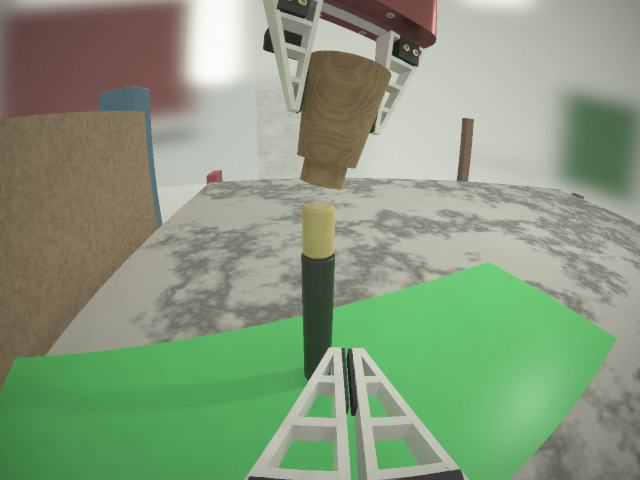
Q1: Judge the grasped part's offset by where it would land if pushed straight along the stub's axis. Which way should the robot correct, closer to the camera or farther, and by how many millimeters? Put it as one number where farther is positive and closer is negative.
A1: -5 mm
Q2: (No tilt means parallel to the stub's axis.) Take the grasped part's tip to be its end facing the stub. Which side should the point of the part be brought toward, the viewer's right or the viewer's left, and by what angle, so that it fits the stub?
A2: The viewer's right, 12.7°
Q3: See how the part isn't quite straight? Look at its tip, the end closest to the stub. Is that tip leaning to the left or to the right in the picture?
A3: Left
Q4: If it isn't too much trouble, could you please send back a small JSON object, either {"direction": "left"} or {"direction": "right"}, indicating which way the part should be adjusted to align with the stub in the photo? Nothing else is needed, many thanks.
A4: {"direction": "left"}
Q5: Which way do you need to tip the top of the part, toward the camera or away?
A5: toward
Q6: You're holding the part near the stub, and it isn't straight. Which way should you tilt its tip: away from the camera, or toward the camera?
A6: away
